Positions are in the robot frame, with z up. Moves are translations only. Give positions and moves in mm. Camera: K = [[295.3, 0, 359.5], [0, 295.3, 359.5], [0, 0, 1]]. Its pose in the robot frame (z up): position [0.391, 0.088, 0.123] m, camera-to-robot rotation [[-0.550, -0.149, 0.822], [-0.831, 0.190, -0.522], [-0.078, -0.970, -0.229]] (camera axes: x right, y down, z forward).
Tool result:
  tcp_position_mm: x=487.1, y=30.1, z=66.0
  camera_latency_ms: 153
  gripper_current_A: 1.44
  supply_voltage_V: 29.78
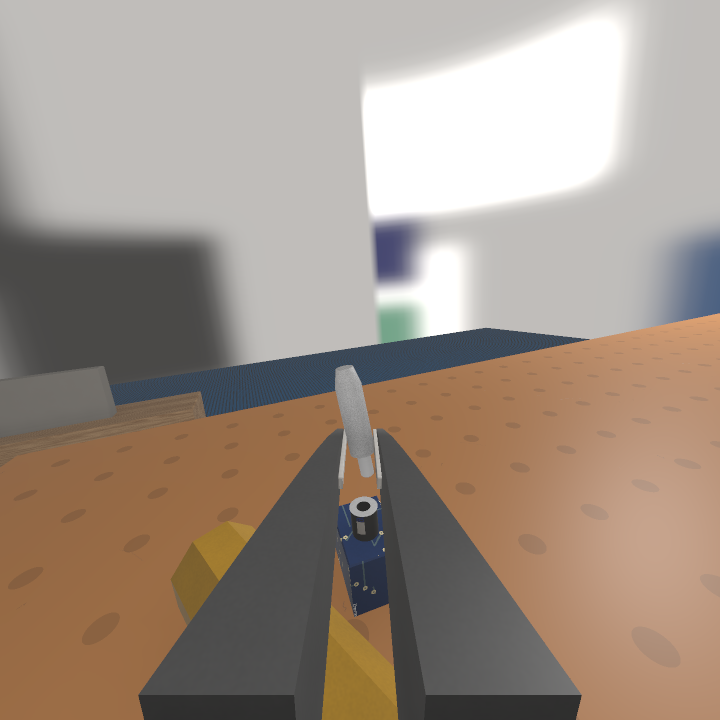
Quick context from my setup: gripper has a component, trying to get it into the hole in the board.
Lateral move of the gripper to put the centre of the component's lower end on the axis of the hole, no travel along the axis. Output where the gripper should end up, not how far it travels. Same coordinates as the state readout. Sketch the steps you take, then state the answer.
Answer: Now at x=487.1, y=30.1, z=66.0
Move by x=-0.3, y=3.7, z=0.0
x: 487.1 - 0.3 = 486.8
y: 30.1 + 3.7 = 33.8
z: 66.0 + 0.0 = 66.0
Final answer: x=486.8, y=33.8, z=66.0
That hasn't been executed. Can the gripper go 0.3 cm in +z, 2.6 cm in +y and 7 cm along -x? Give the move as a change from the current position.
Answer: x=-70.0, y=26.0, z=3.0
